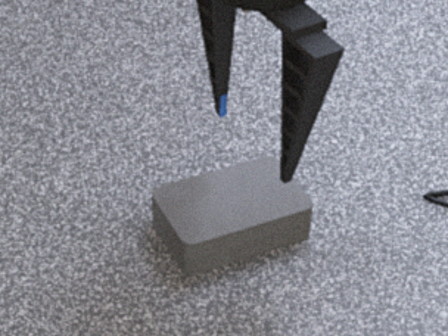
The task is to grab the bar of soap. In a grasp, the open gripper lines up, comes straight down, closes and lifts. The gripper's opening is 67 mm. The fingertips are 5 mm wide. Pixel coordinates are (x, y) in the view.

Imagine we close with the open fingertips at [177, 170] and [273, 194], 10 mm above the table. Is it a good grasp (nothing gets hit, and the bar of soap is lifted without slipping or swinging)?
No.
